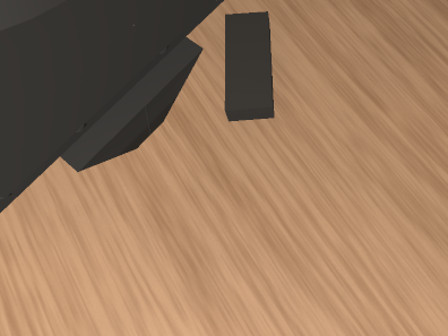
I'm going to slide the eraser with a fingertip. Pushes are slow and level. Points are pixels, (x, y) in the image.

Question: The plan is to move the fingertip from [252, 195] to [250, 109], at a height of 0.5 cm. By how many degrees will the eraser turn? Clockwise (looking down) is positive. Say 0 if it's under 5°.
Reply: 0
